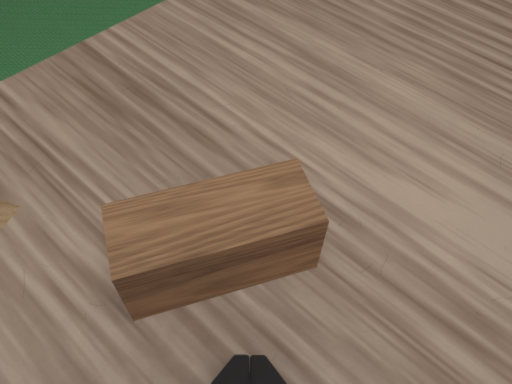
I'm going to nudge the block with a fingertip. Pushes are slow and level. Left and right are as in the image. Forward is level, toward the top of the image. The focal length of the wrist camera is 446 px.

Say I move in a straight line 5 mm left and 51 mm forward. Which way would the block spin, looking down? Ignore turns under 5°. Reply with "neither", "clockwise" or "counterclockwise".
counterclockwise
